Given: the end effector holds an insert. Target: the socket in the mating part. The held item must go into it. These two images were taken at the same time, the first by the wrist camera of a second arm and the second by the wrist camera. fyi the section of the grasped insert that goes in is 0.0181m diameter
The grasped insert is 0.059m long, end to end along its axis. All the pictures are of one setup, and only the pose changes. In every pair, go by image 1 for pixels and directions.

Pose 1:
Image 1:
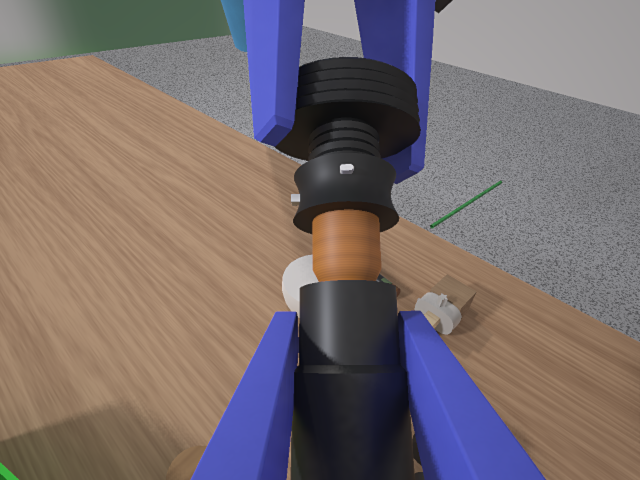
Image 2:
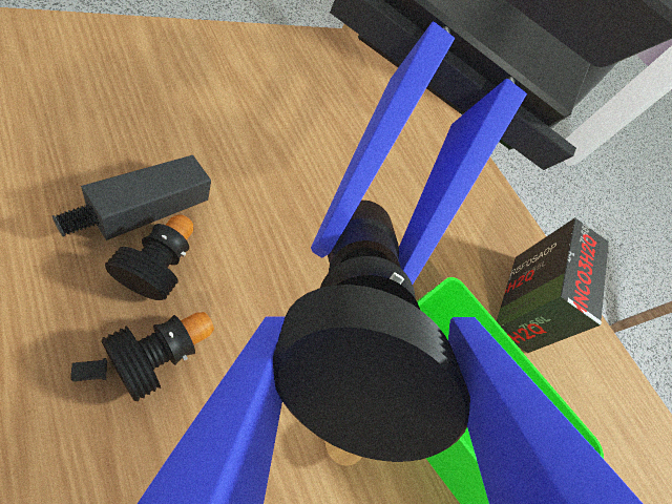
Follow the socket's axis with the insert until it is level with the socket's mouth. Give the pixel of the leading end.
[347, 289]
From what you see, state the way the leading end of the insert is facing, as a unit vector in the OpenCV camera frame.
[0.00, 0.95, -0.30]

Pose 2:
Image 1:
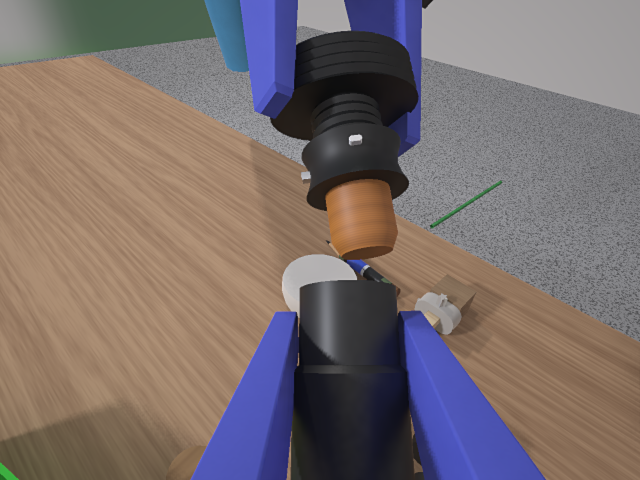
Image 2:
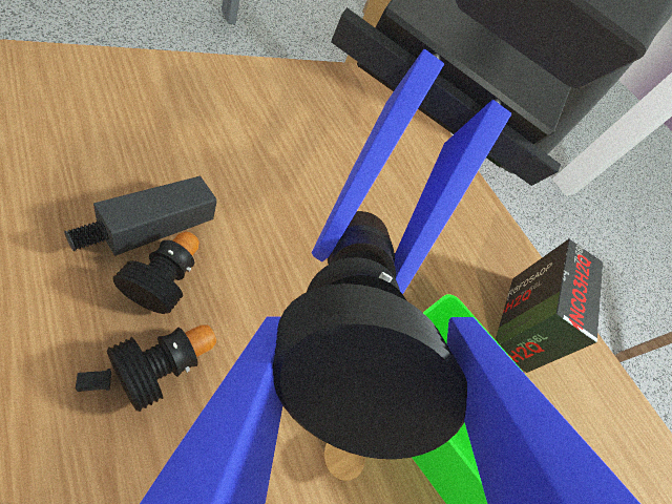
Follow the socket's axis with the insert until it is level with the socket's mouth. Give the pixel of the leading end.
[368, 289]
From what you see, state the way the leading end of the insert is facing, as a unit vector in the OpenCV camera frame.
[0.12, 0.95, -0.27]

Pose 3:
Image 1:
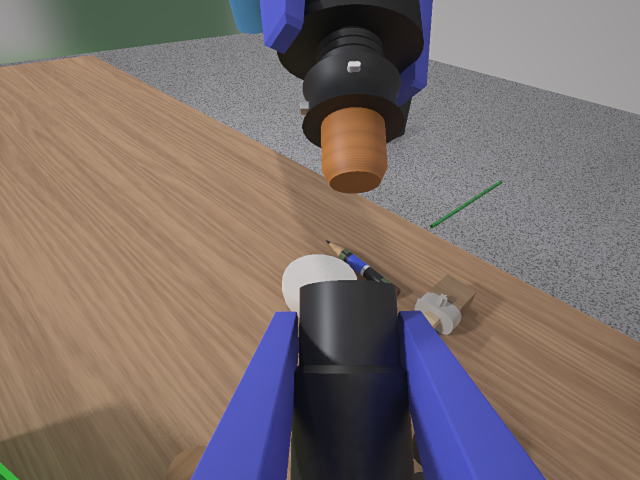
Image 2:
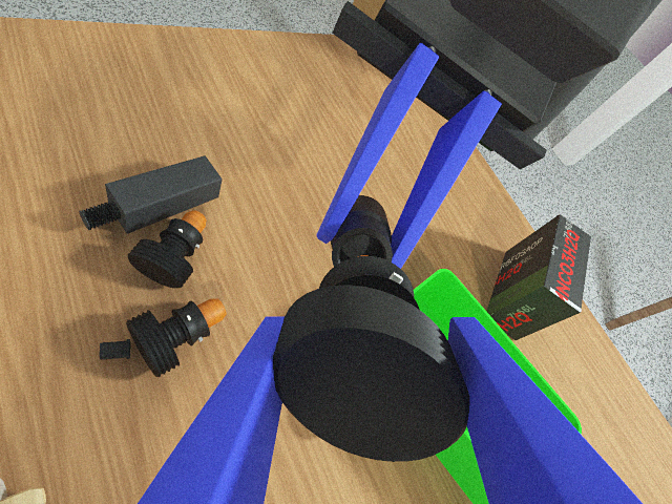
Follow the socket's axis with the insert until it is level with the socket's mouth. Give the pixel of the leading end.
[358, 286]
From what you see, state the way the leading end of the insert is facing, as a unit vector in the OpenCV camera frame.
[0.01, 0.96, -0.30]

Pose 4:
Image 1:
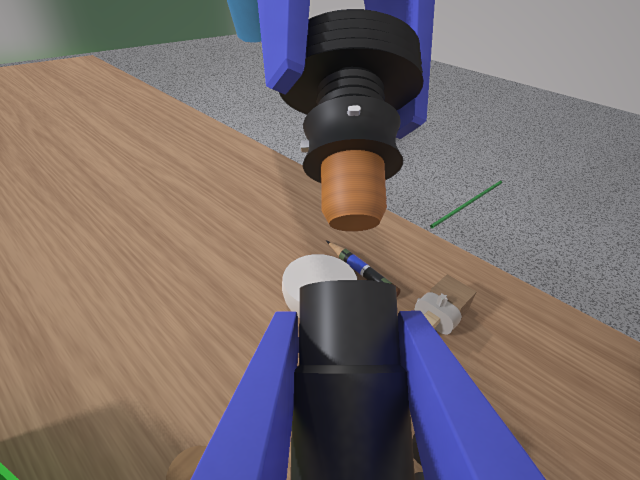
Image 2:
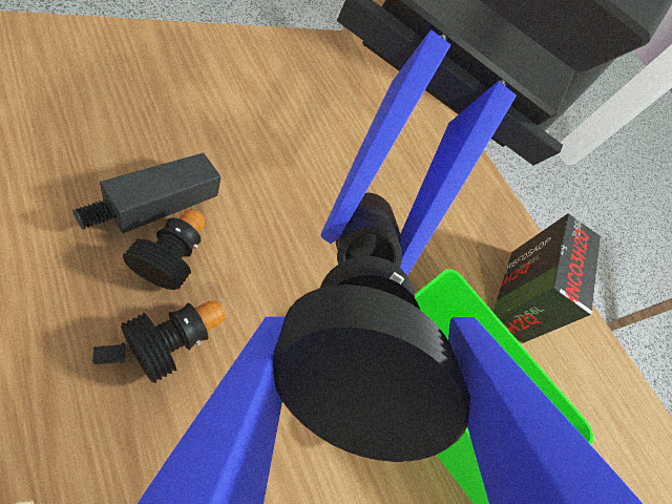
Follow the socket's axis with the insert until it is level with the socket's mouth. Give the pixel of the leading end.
[356, 289]
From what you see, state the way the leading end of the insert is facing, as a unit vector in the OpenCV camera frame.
[0.00, 0.95, -0.30]
